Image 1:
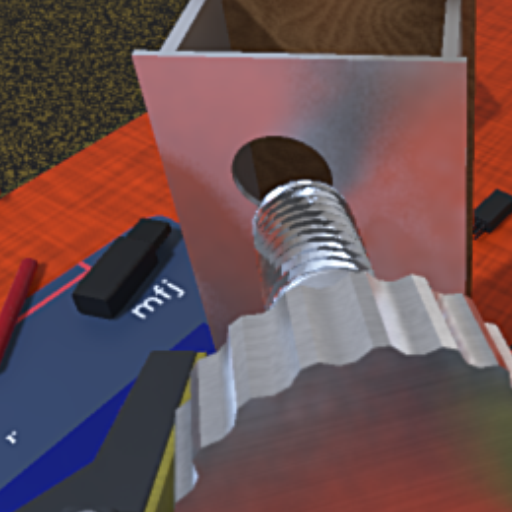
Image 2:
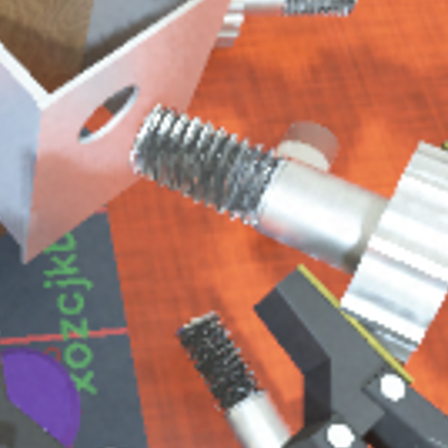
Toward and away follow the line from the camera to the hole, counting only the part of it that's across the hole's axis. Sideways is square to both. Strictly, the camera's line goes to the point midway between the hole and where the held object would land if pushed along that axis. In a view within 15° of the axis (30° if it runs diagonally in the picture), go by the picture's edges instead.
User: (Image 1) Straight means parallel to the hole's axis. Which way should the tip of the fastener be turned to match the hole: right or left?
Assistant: Right
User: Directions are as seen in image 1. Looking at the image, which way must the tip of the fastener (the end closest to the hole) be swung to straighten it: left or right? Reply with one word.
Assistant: right
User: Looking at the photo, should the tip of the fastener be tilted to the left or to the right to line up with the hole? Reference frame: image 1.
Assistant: To the right.
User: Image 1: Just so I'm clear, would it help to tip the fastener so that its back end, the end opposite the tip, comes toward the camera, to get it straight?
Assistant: No
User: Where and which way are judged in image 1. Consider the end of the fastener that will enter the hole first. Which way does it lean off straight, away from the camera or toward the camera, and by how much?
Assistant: Away from the camera, 16°
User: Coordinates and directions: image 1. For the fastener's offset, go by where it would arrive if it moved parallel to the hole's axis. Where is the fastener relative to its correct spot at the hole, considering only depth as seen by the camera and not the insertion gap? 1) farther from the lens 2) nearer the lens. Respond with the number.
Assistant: 1
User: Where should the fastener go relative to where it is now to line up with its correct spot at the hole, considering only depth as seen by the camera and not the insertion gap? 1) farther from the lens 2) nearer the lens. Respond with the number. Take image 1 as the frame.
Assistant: 2
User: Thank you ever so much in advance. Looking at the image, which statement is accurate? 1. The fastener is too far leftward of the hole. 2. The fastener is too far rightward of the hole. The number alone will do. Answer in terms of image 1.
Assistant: 2
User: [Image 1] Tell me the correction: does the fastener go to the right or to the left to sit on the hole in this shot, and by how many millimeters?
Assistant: To the left, 6 millimeters
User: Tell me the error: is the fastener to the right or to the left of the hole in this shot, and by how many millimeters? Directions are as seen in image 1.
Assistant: To the right, 6 millimeters
